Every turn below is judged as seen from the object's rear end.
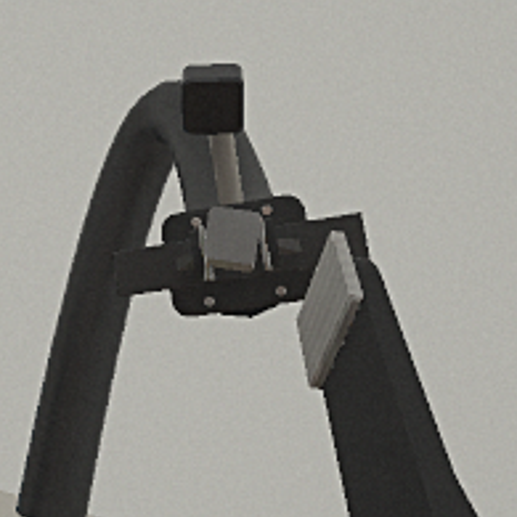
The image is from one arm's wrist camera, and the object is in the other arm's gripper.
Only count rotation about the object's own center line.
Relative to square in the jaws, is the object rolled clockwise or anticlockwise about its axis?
Anticlockwise
